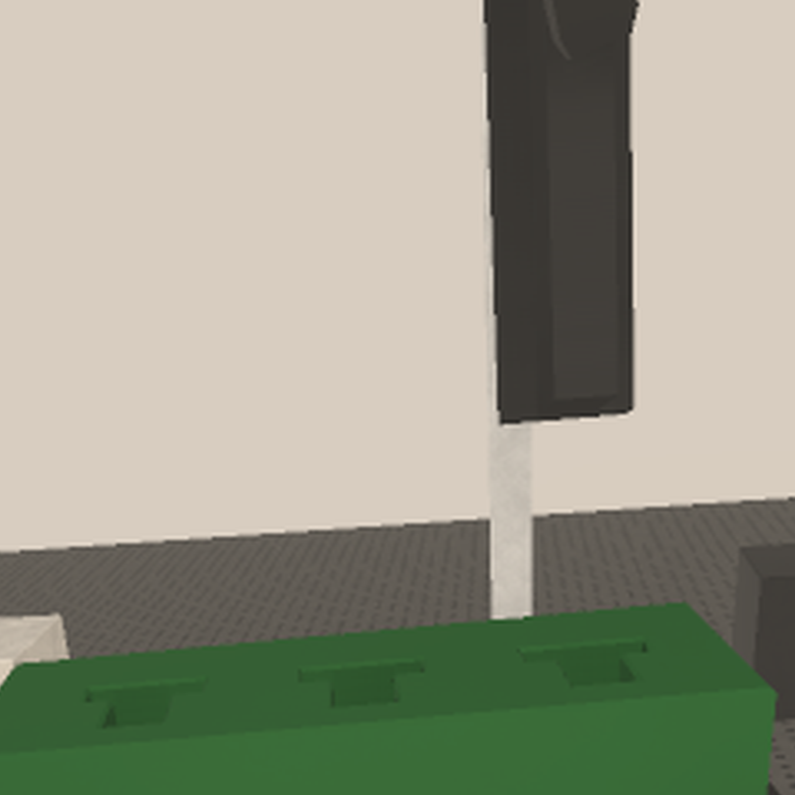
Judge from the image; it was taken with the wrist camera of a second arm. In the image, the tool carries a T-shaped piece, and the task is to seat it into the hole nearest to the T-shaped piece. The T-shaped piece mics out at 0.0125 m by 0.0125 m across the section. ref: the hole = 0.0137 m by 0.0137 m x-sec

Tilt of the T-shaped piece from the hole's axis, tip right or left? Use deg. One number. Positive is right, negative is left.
2

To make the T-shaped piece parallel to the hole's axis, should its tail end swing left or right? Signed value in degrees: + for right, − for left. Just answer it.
2

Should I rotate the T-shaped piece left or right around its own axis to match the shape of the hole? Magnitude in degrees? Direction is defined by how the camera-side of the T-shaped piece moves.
0°

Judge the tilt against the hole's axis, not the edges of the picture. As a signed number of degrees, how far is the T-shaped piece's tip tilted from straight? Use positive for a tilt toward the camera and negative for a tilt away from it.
+16°

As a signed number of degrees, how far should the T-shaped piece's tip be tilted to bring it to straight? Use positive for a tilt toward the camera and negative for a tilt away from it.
-16°

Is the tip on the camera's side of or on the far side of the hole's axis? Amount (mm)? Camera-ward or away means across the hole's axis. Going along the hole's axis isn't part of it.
8 mm to the camera's side
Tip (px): (573, 409)
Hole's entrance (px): (593, 661)
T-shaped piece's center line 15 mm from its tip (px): (569, 233)
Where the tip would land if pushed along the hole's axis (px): (570, 687)
